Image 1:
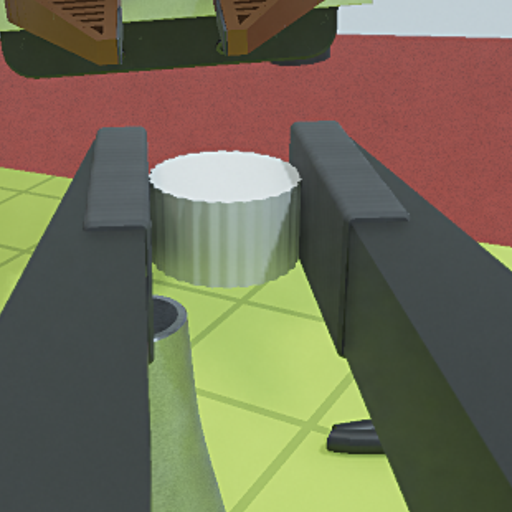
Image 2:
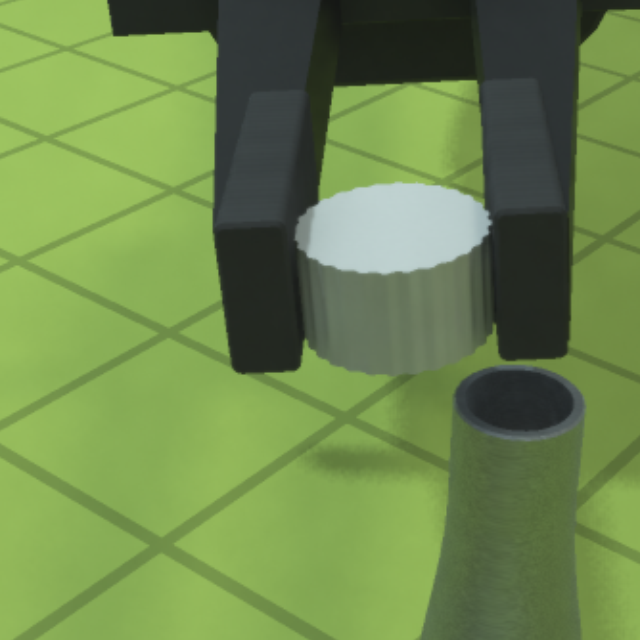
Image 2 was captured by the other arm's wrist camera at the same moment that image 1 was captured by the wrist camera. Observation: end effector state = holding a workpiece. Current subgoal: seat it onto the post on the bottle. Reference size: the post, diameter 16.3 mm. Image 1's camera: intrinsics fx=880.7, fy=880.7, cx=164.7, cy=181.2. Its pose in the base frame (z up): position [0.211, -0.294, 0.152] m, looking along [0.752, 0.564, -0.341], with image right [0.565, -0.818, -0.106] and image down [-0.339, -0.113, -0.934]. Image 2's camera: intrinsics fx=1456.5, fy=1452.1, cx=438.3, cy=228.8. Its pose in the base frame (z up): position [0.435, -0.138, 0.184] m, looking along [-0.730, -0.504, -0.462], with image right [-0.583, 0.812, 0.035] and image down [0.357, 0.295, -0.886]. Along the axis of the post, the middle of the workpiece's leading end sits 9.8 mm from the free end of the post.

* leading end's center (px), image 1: [224, 254]
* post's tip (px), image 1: [136, 317]
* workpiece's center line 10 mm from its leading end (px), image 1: [224, 194]
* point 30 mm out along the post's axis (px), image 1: [113, 139]
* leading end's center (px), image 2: [399, 323]
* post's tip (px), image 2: [519, 399]
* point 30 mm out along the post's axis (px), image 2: [535, 177]
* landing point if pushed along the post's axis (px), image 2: [397, 391]
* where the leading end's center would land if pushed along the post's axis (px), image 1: [229, 310]

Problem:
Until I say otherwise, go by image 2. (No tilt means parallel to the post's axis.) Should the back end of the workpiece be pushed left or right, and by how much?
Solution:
Right, 5°

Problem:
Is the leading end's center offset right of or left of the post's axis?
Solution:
left

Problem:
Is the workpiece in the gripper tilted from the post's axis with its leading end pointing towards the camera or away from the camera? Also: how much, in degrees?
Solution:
0 degrees

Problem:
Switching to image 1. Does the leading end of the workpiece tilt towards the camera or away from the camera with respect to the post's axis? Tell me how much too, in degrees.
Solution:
0 degrees
